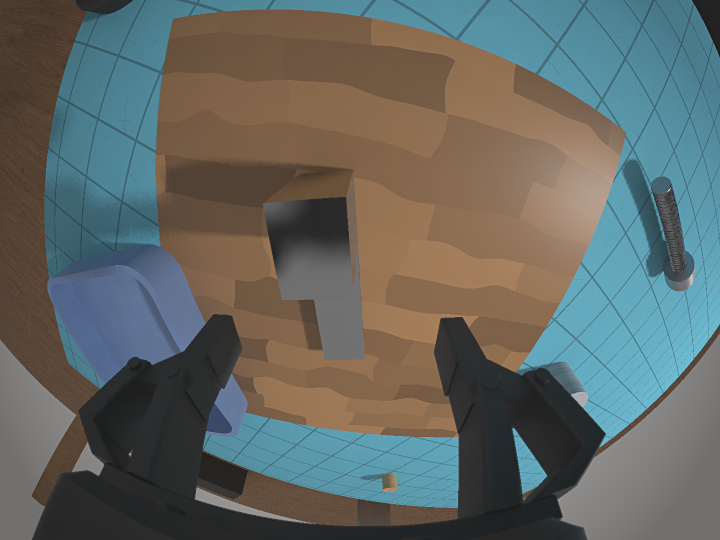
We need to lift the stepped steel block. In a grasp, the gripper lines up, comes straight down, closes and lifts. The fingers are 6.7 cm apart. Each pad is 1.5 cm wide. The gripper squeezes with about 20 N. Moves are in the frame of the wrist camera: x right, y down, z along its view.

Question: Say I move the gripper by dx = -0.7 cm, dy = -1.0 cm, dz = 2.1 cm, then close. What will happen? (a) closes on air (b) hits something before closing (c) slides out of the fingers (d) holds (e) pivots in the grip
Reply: a

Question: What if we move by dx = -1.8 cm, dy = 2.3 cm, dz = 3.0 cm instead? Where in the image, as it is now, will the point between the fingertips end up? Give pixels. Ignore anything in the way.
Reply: [301, 369]

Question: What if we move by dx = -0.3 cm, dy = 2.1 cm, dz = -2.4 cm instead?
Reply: [315, 433]

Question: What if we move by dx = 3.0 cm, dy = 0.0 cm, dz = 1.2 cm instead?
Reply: [418, 328]

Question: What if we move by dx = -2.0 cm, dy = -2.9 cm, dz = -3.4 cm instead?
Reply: [225, 236]
